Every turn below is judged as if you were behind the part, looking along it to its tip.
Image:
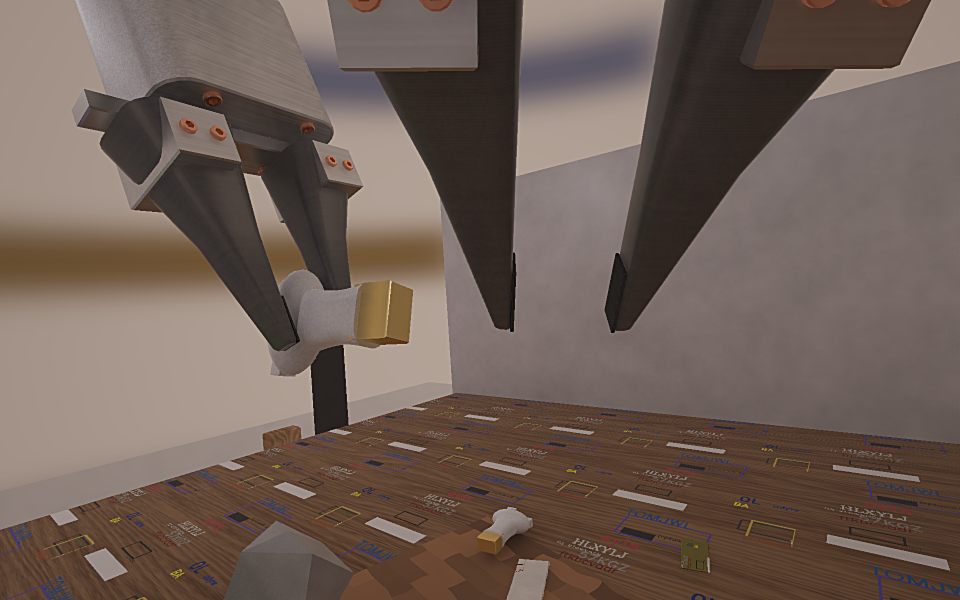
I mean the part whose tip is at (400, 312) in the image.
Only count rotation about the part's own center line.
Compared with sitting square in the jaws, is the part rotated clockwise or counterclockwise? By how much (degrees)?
Counterclockwise, 17°
